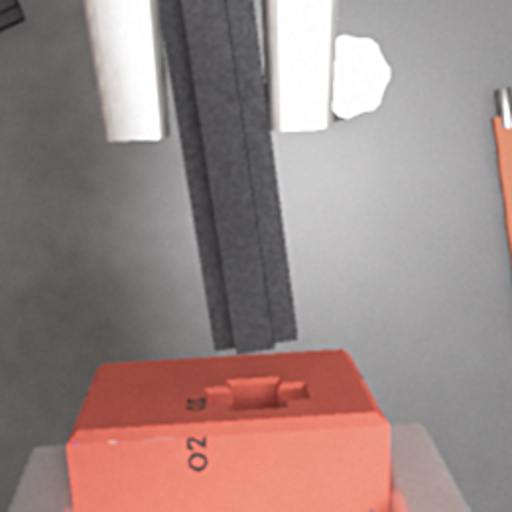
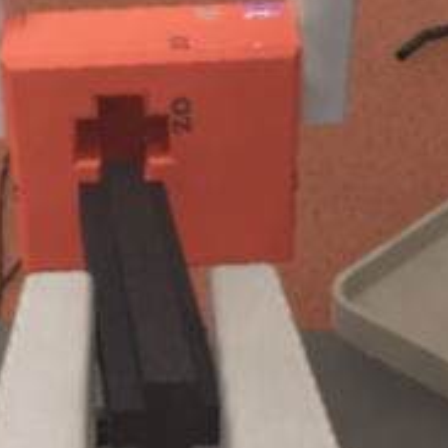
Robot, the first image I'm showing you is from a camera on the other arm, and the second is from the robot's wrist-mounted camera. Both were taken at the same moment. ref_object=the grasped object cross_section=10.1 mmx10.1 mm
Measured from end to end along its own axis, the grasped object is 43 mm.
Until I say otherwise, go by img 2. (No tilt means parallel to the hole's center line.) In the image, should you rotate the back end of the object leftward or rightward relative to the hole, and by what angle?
Leftward, 5.5°

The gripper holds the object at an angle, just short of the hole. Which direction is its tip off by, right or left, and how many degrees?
Left, 5.5 degrees

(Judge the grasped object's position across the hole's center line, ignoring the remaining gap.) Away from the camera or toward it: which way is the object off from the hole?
away

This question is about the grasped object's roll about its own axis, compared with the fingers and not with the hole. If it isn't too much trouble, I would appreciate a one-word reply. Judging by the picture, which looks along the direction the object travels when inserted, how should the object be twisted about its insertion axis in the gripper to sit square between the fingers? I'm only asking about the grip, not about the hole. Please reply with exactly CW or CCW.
CCW

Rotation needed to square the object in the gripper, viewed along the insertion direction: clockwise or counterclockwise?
Counterclockwise

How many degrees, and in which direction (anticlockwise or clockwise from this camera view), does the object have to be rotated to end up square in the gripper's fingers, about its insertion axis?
4.5°, anticlockwise

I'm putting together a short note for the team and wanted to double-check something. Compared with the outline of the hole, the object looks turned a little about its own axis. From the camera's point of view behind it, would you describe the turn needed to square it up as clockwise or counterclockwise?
Counterclockwise

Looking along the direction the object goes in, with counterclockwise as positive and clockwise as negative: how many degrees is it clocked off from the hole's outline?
-4.5°

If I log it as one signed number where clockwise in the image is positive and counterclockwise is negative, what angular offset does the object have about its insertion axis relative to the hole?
4.5°
